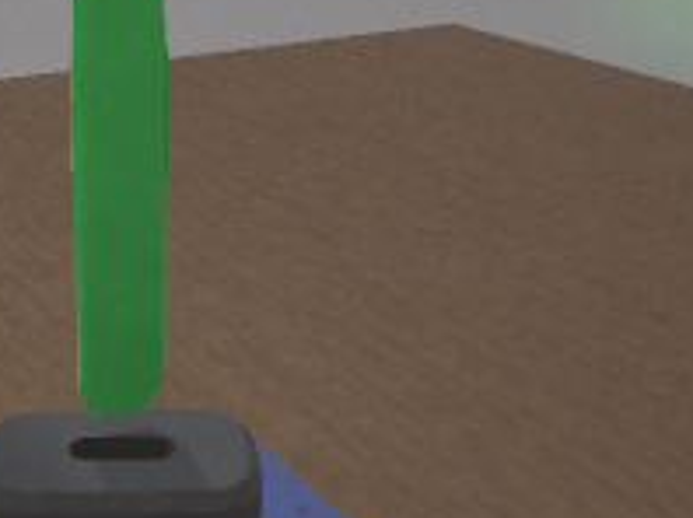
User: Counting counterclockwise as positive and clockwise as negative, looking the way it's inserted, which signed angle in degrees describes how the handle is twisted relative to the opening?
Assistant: 24°

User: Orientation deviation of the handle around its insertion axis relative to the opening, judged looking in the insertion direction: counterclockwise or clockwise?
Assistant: counterclockwise

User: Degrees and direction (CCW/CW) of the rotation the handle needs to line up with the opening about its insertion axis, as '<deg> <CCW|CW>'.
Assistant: 24 CW

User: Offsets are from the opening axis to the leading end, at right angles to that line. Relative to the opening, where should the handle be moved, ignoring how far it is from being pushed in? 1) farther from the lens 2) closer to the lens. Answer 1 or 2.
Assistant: 2

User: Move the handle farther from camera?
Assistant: No
